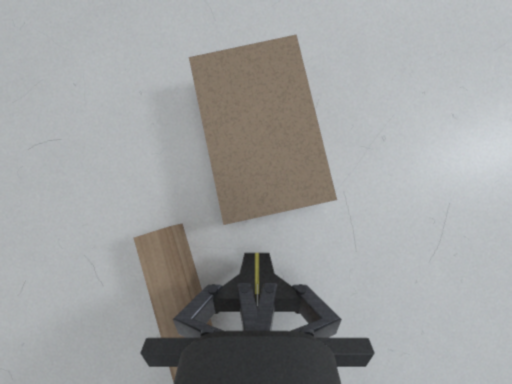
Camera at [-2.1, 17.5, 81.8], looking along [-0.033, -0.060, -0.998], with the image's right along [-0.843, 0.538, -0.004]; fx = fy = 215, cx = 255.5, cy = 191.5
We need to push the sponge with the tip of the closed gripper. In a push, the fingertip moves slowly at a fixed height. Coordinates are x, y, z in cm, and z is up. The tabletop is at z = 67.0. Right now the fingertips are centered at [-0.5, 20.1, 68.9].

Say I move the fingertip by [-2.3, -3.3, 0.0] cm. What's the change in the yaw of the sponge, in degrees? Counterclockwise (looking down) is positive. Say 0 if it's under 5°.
0

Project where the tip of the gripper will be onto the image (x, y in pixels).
[259, 191]

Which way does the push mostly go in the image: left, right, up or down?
up

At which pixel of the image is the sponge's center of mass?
[260, 134]
